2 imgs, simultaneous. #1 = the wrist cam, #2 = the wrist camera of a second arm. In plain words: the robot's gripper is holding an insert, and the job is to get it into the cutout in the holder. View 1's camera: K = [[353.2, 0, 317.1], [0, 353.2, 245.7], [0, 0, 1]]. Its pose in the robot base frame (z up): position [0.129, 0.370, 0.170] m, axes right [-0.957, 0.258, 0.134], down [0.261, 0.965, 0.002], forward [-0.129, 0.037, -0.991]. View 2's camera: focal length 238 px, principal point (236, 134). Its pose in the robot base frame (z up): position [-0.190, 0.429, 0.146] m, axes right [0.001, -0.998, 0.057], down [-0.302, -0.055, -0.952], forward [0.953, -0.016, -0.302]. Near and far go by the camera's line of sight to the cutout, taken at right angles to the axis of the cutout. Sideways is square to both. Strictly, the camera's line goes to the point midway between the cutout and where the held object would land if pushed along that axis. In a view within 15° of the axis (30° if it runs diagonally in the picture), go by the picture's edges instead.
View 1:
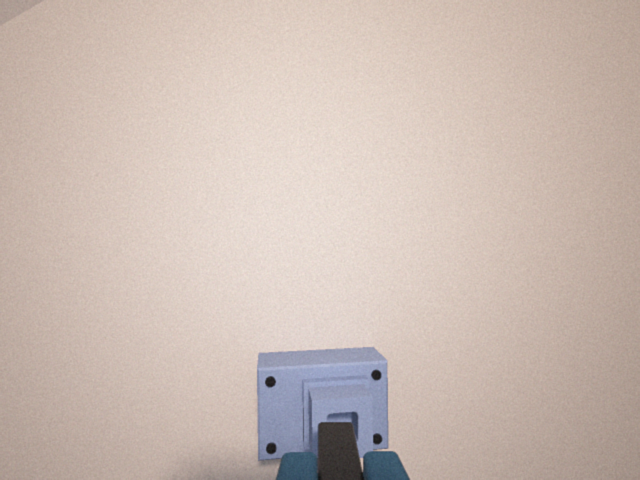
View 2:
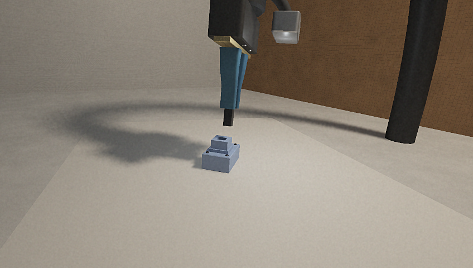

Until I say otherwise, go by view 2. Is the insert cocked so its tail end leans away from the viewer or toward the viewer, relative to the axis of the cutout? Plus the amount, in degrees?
7 degrees away
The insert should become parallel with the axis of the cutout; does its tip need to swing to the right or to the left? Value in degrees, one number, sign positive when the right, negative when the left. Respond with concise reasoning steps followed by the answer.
Tip at (227, 125)
20 mm back along its center line: (229, 111)
If it were straight, that would be at (228, 111)
The difference has a component of 0.7 px to the right
At about 0.74 px/mm, that's 0.7 / 0.74 = 0.9 mm
Its tail end leans asin(0.9 / 20) = 3° that way, so its tip points to the left
Final answer: 3
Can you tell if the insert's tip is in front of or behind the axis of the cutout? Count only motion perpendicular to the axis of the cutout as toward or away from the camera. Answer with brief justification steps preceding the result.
View 2: tip at (227, 125), cutout at (221, 138)
View 1: tip at (335, 439), cutout at (342, 429)
Let g be the gap along the axis, d the offset away from view 2's camera, and s the offset to the right in view 2
s ≈ 7.6 mm
In view 2 it looks 18.0 mm out along the axis: 0.95 g + 0.32 d = 18.0
In view 1 it looks -3.4 mm across the axis (right is positive): -1.0 d + 0.08 s = -3.4
Solving: g = 17.6 mm, d = 4.0 mm
Final answer: behind
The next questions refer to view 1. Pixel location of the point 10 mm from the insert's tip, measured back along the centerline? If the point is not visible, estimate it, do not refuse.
(337, 458)
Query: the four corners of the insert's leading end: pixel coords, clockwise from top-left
(317, 422), (353, 421), (353, 457), (317, 458)
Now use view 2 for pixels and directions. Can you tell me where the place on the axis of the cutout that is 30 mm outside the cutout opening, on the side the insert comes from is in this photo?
(222, 117)
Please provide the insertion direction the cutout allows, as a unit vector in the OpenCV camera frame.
[-0.06, 0.95, 0.30]
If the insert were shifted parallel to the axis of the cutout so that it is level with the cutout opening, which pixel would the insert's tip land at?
(227, 137)
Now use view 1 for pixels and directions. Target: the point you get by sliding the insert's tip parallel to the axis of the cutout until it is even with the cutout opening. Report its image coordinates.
(326, 414)
